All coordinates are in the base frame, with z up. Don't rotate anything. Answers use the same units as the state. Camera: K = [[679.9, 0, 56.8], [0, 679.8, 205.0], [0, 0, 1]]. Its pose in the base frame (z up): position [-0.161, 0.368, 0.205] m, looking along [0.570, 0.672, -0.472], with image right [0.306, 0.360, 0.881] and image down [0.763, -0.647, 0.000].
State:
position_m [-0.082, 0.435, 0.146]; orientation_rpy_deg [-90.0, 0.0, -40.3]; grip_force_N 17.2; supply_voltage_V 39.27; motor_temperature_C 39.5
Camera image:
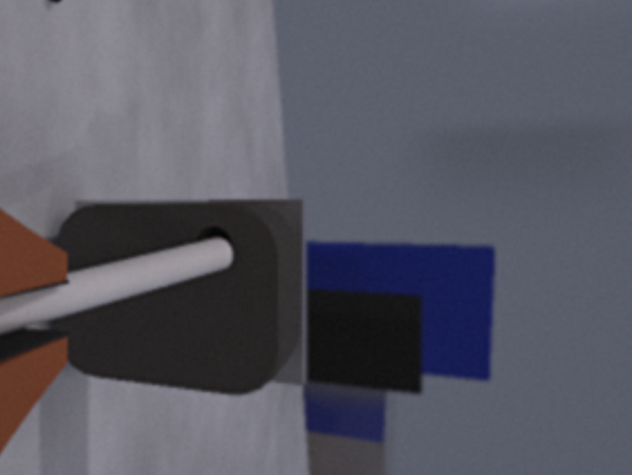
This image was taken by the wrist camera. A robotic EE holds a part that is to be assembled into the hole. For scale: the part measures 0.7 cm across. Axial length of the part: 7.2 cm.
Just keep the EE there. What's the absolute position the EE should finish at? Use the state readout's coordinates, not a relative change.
[-0.082, 0.435, 0.146]
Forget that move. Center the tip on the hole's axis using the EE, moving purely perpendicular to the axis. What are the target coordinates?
[-0.084, 0.436, 0.144]
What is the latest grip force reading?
17.2 N
